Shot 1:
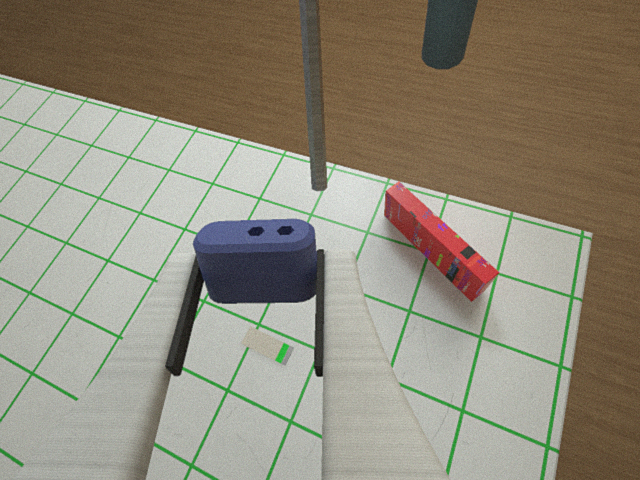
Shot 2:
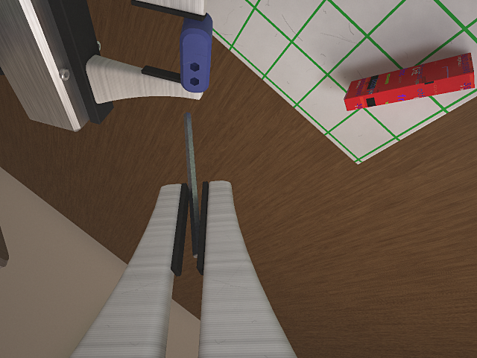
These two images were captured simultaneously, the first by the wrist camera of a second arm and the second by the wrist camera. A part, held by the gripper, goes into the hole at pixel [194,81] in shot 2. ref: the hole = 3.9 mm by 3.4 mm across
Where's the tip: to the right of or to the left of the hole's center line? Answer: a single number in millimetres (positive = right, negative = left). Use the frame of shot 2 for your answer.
-1.0
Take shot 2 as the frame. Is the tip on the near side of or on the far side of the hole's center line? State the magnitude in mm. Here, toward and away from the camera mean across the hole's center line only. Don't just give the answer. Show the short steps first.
Shot 2: tip at (187, 114), hole at (194, 81)
Shot 1: tip at (319, 189), hole at (285, 230)
Let g be the gap along the axis, d the offset away from shot 2's camera, and s the offset to the right in shot 2
s ≈ -1.0 mm
In shot 2 it looks 12.8 mm out along the axis: 0.57 g + 0.82 d + 0.01 s = 12.8
In shot 1 it looks 6.9 mm out along the axis: 0.82 g - 0.16 d + 0.54 s = 6.9
Solving: g = 10.7 mm, d = 8.2 mm
=> 8.2 mm to the far side
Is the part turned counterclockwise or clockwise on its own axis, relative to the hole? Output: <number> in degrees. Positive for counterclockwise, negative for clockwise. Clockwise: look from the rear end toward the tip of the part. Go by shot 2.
13
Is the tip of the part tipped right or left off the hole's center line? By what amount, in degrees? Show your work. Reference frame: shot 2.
Tip at (187, 114)
50 mm back along its center line: (196, 230)
If it were straight, that would be at (171, 230)
The difference has a component of 24.7 px right
At about 3.52 px/mm, that's 24.7 / 3.52 = 7.0 mm
Its rear end leans asin(7.0 / 50) = 8° that way, so its tip points left
=> 8° left
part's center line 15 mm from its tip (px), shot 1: (315, 107)
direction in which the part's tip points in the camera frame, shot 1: [0.06, 0.89, 0.46]
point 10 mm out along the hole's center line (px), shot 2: (192, 97)
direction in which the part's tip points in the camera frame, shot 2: [-0.14, -0.78, 0.60]
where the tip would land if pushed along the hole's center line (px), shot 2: (189, 97)
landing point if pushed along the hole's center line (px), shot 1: (322, 234)
